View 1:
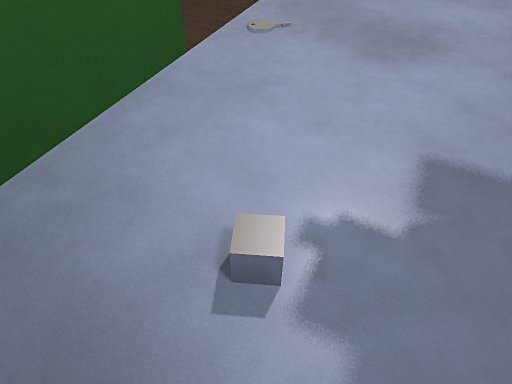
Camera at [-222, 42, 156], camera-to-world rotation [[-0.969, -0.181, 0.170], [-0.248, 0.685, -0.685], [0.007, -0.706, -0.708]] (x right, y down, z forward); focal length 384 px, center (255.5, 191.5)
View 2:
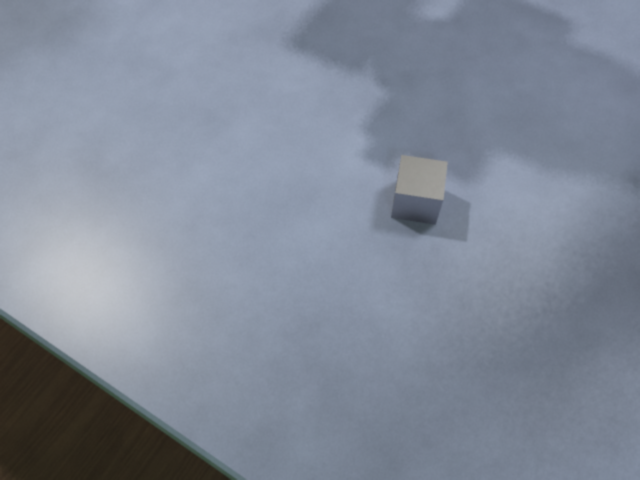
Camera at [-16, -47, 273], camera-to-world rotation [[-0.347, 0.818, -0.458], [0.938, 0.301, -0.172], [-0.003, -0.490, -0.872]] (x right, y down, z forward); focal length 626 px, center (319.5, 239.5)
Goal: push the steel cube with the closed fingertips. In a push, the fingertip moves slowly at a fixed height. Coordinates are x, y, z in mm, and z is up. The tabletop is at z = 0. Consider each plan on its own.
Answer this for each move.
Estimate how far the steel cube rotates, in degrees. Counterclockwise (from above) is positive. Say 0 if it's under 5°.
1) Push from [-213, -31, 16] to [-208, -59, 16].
53
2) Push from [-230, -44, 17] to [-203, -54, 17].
-19
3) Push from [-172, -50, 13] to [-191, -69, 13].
-23
